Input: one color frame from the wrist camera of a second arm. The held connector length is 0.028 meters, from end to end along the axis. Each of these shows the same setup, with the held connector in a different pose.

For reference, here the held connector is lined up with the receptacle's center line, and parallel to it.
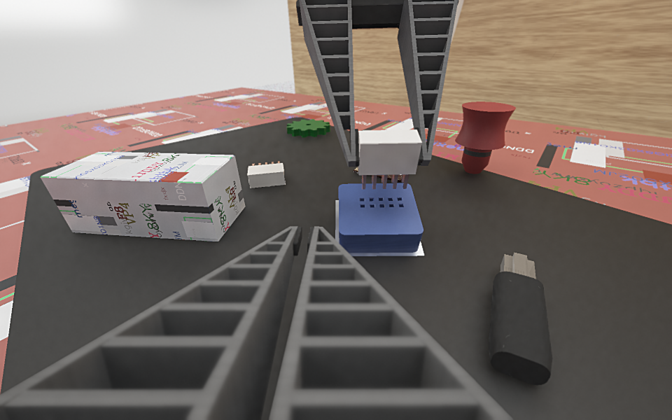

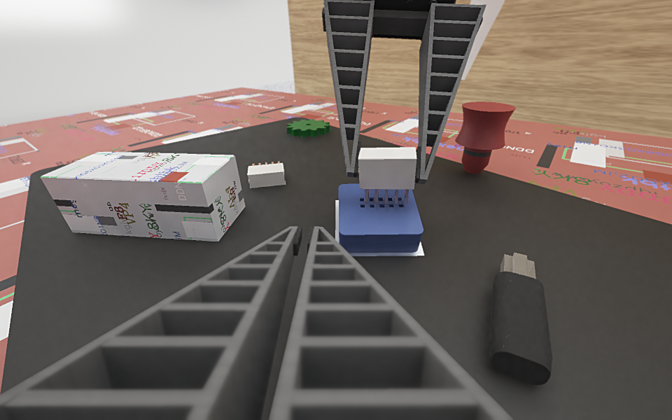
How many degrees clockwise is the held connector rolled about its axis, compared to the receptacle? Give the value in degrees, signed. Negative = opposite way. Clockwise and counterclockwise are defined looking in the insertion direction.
9
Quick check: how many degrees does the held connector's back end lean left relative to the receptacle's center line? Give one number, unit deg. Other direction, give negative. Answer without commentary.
5
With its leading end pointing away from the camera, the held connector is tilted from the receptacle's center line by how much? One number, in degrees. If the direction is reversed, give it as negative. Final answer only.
-5
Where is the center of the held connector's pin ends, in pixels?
(386, 199)

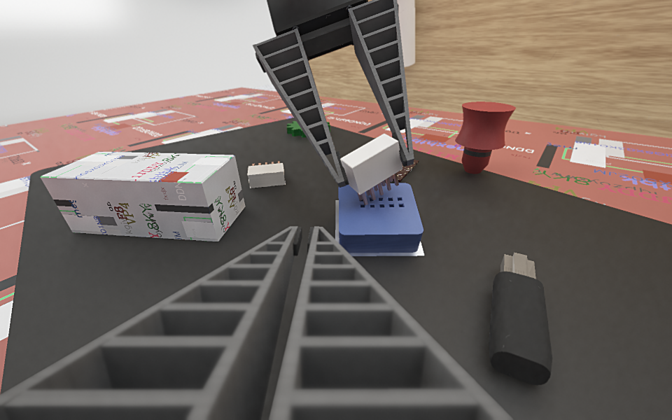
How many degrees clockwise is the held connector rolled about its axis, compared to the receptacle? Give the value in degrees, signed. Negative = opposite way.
-29
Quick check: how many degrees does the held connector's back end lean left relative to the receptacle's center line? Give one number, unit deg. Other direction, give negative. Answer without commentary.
15
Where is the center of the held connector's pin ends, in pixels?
(378, 192)

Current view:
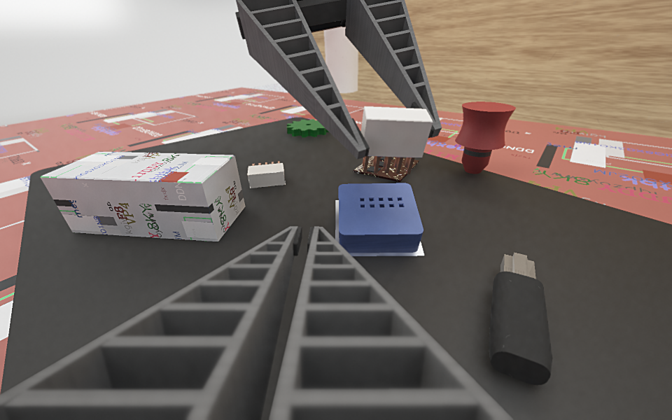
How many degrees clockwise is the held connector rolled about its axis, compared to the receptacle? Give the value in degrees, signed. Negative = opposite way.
-1
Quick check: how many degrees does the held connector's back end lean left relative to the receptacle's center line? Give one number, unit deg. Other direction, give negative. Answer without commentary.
-4
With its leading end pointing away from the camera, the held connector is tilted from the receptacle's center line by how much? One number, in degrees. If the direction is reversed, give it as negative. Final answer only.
-1
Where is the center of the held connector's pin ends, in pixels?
(385, 169)

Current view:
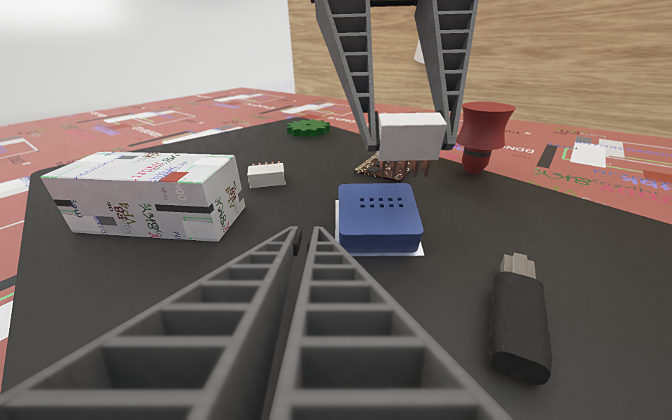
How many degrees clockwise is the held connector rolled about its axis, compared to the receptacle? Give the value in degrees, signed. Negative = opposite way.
0
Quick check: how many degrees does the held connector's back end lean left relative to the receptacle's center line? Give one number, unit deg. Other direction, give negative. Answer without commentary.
0
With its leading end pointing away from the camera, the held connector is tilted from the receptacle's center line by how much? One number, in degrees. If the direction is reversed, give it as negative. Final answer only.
-2
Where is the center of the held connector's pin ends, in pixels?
(402, 173)

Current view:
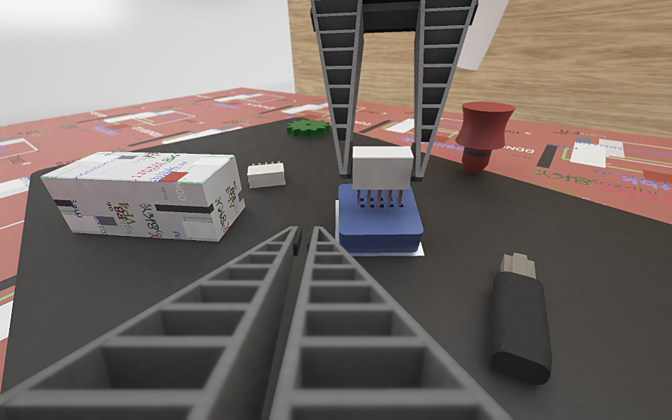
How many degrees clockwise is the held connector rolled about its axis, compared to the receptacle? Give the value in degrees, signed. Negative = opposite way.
3
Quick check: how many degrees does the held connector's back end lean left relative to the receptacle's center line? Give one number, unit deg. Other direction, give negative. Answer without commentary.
2
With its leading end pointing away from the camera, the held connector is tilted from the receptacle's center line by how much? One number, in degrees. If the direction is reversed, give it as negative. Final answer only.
-7
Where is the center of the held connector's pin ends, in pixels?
(378, 201)

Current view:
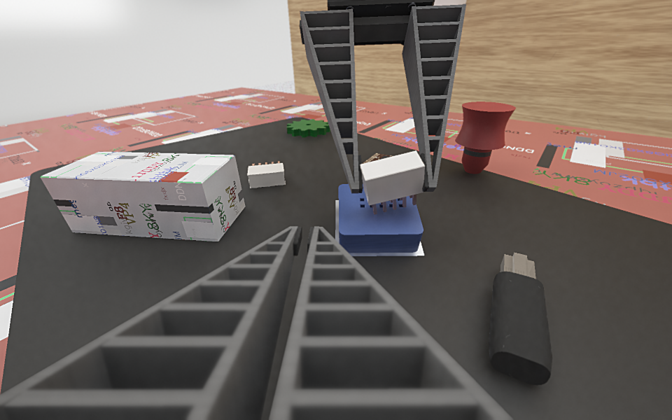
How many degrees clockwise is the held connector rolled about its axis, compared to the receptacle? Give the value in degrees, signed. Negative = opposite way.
-9
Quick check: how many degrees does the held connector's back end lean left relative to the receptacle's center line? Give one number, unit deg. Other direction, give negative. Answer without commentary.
8
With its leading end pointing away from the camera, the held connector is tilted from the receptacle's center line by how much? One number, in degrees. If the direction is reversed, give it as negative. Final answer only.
8
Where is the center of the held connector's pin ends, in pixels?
(393, 205)

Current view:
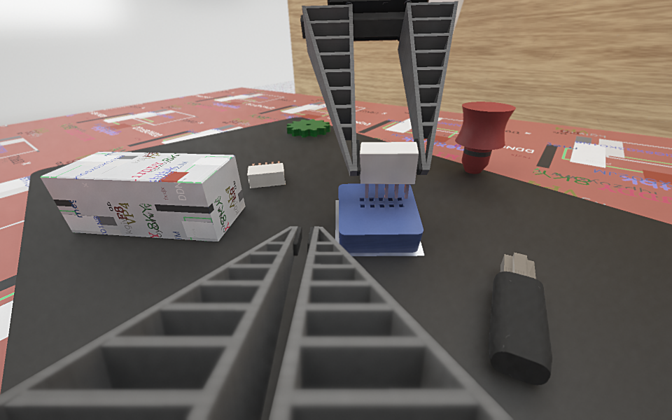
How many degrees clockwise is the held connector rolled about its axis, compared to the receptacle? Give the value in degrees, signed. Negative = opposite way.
6
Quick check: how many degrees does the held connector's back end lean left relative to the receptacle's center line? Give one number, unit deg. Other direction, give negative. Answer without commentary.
3
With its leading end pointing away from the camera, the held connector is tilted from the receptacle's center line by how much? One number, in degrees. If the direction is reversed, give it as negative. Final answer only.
-4
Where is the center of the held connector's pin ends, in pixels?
(386, 194)
